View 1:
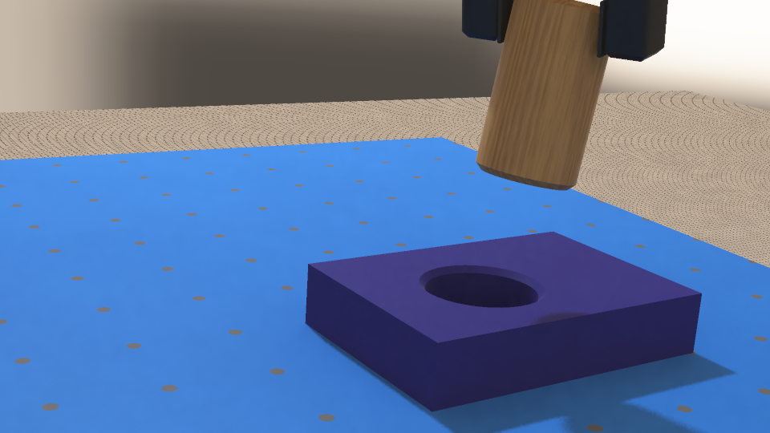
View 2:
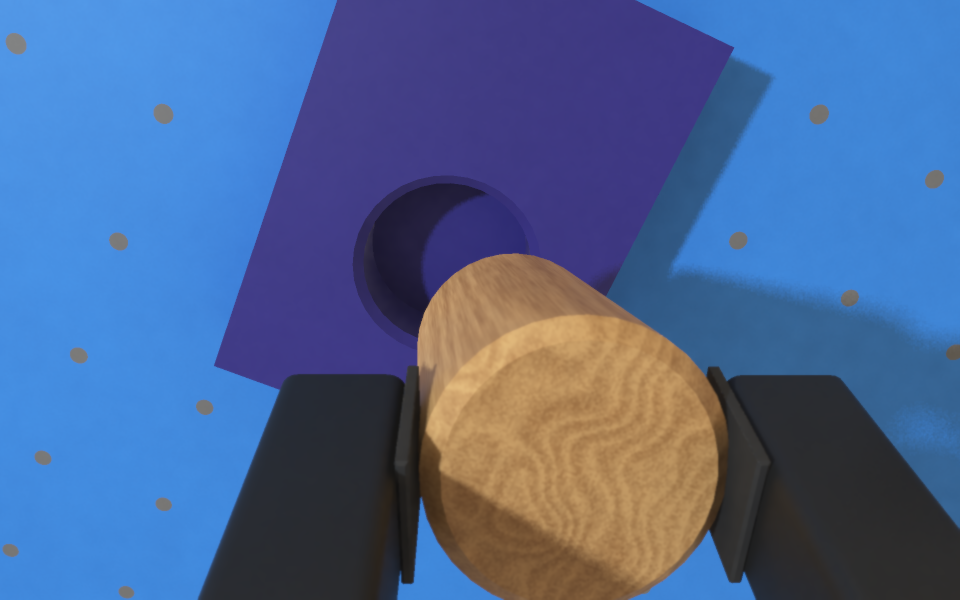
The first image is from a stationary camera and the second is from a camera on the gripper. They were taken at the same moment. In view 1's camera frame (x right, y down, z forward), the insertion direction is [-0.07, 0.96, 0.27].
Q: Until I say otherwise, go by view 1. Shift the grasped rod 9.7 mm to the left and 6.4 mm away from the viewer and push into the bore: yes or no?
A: No. Tilt the grasped rod's tail end 8° to the left and 7° toward the viewer, pivoting on its tip. Then make that move, and guide it straight in.
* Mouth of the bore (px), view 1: [482, 285]
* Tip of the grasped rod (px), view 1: [524, 178]
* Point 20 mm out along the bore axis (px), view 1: [487, 224]
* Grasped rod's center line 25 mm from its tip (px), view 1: [544, 97]
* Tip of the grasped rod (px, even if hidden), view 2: [510, 344]
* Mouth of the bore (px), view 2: [447, 269]
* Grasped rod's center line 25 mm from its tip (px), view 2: [534, 388]
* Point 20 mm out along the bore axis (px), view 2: [444, 301]
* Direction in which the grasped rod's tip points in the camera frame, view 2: [-0.09, -0.18, 0.98]
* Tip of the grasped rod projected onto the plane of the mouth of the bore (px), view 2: [501, 274]
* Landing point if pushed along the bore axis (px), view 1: [512, 295]

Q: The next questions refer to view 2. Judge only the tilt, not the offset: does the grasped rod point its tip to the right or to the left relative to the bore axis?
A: Left
